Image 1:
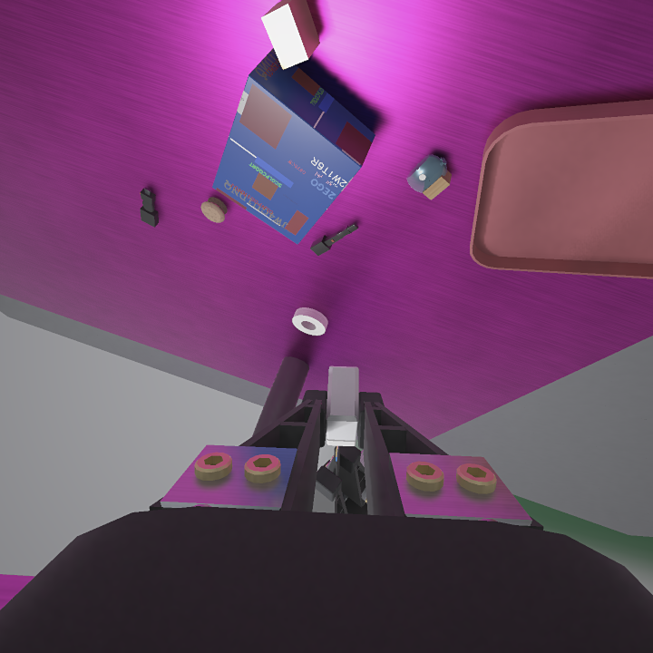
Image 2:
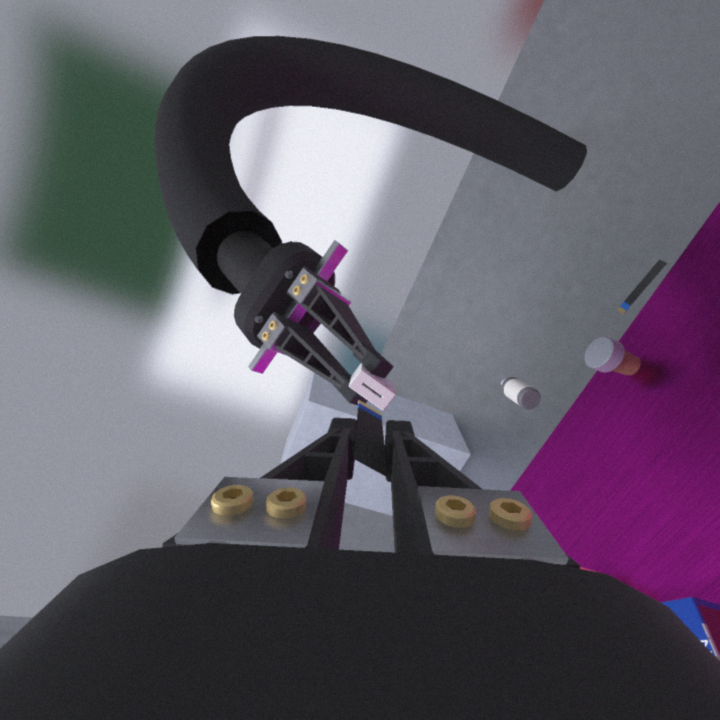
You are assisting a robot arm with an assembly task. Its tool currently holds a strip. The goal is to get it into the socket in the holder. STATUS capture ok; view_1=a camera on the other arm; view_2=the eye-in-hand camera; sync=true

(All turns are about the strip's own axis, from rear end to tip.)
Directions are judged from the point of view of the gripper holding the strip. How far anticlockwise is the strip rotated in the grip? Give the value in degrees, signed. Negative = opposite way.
-28
